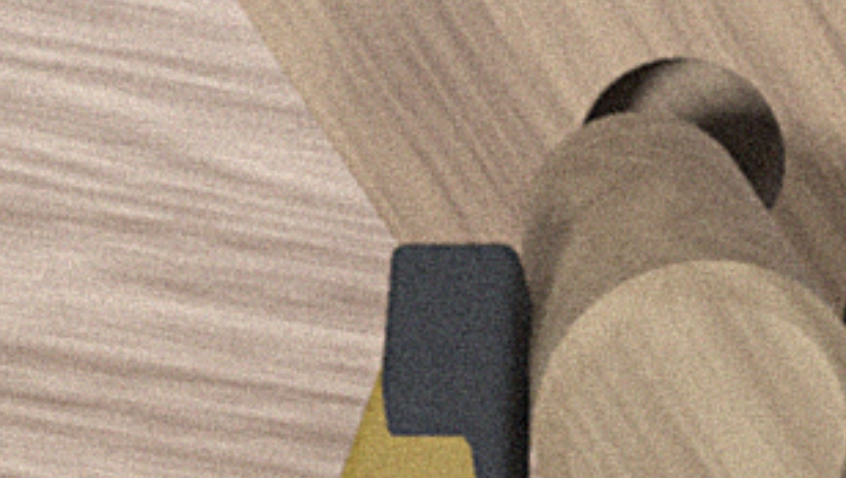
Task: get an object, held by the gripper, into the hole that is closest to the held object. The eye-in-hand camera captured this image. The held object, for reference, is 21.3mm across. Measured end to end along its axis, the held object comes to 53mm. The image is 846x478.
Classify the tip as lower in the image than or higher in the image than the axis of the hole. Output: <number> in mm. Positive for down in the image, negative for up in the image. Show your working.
Tip at x=635, y=220, hole at x=680, y=160
Gap along the axis ≈ 19.0 mm
Pushed straight in, it lands at x=641, y=174
Its miss has a component of 13.8 px down in the image
Scale that way ≈ 9.36 px/mm
Offset = 13.8 / 9.36 = 1.5 mm
Answer: +1.5

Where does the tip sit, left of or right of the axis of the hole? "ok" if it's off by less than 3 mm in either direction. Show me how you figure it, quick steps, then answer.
Tip at x=635, y=220, hole at x=680, y=160
Gap along the axis ≈ 19.0 mm
Pushed straight in, it lands at x=641, y=174
Its miss has a component of 39.1 px left
Scale that way ≈ 9.58 px/mm
Offset = 39.1 / 9.58 = 4.1 mm
Answer: Left

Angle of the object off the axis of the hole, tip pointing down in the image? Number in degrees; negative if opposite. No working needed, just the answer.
0

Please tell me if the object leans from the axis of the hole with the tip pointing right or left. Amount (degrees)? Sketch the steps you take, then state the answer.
Tip at x=635, y=220
50 mm back along its center line: x=703, y=420
If it were straight, that would be at x=609, y=425
The difference has a component of 94.1 px right
At about 16.0 px/mm, that's 94.1 / 16.0 = 5.9 mm
Its tail end leans asin(5.9 / 50) = 7° that way, so its tip points left
Answer: Left, 7 deg
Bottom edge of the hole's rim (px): x=680, y=262
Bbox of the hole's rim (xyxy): [575, 57, 784, 261]
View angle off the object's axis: 15 deg
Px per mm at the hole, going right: 9.6
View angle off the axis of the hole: 13 deg
